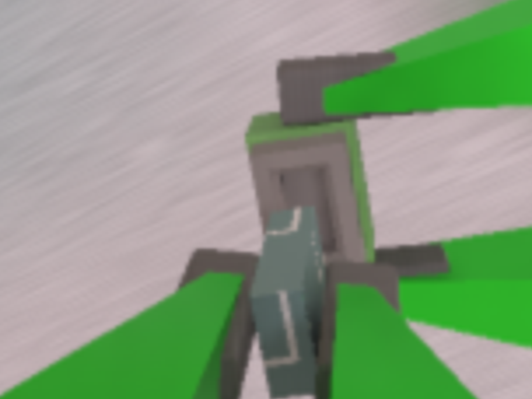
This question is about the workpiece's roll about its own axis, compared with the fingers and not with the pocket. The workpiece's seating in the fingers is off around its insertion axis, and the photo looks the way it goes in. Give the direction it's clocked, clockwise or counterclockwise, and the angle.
counterclockwise, 14°
